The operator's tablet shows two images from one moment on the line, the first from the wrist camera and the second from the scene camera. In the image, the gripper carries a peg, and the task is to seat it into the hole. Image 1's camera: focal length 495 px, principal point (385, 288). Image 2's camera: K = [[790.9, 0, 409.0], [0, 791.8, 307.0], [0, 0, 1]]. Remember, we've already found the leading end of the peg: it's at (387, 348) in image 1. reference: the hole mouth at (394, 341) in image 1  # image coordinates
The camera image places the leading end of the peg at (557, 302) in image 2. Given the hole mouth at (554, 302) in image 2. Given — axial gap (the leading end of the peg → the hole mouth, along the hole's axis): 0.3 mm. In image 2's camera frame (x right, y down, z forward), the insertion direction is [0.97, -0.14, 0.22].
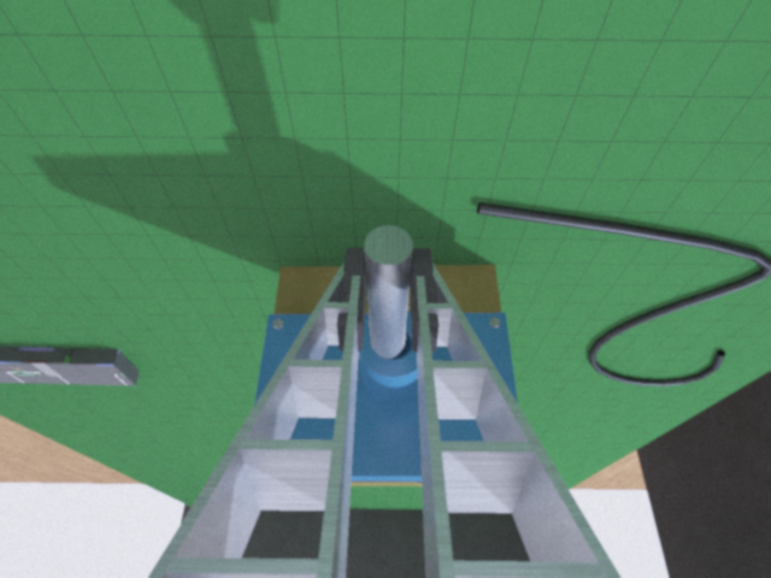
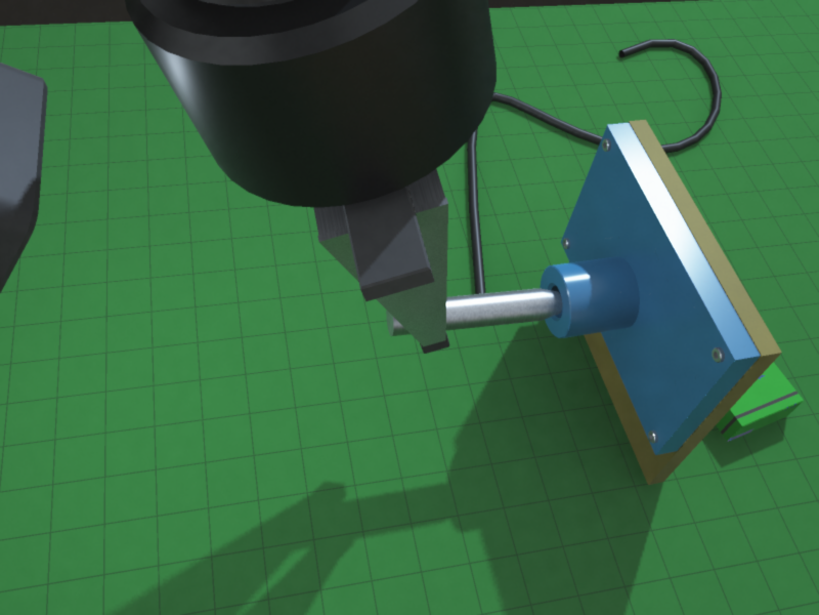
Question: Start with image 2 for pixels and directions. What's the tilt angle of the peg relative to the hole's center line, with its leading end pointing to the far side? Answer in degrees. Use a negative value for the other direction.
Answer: 0.4
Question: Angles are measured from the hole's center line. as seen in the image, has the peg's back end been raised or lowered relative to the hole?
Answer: it's been raised.
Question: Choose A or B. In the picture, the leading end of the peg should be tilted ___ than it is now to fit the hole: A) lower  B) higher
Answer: B
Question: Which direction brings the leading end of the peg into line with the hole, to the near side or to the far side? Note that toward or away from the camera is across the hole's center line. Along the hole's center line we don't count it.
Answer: Far side
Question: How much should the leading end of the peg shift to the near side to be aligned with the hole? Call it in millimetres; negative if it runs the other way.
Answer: -4
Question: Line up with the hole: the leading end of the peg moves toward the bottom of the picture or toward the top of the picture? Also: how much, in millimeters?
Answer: 0 mm
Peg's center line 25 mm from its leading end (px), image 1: (387, 318)
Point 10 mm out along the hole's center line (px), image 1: (393, 328)
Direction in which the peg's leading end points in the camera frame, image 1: [0.00, 0.51, 0.86]
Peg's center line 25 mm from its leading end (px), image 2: (496, 308)
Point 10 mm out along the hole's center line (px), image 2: (530, 305)
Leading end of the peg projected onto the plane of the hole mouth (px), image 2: (558, 302)
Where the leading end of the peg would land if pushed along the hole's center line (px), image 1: (387, 348)
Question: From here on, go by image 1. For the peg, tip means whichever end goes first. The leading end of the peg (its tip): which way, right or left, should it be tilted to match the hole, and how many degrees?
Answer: Right, 1.8°
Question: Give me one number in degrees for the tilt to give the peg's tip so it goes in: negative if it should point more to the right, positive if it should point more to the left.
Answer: -1.8°
